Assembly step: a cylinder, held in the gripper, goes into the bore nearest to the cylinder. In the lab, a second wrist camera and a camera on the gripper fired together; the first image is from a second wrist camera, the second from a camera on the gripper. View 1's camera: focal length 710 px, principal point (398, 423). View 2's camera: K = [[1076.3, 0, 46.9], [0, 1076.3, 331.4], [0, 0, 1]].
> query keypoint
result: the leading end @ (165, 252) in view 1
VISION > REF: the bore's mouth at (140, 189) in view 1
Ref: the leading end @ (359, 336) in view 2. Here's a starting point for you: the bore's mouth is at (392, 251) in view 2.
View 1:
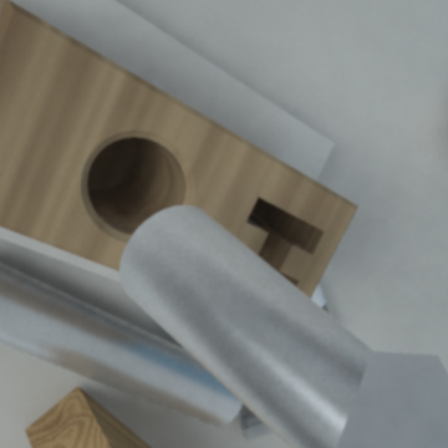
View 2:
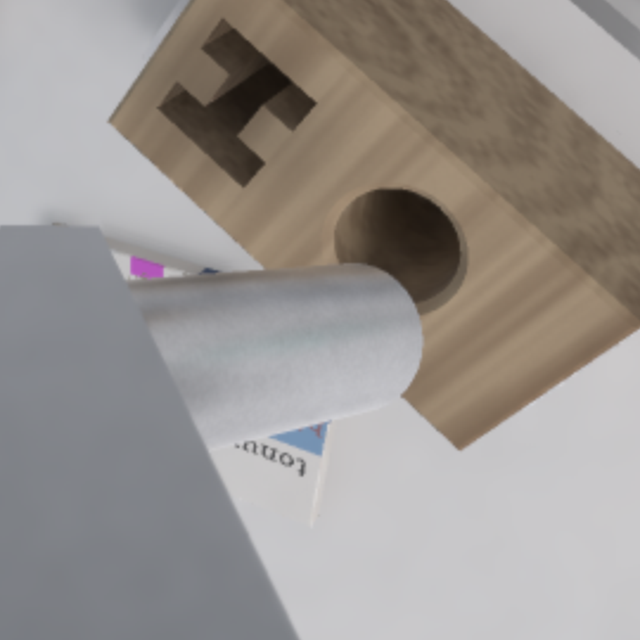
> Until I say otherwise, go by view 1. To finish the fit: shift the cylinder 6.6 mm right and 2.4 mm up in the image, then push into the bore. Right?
Not yet. Swing the cylinder's tail end 15° left and 18° up in the image, pivoting on its leading end. Then make that move, and guide it straight in.
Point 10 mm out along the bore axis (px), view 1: (152, 200)
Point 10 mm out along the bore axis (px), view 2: (375, 272)
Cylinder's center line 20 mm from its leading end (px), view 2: (290, 347)
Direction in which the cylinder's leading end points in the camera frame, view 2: [0.73, -0.08, 0.67]
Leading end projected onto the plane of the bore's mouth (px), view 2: (427, 247)
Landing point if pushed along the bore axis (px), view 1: (117, 203)
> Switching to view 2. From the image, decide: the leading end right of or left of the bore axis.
Right
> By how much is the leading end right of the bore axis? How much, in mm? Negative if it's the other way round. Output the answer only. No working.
6.4
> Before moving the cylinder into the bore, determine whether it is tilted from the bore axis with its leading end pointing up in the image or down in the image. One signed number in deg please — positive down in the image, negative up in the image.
17
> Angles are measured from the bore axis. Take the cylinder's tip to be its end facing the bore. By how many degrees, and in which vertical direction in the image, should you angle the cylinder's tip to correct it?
17° up
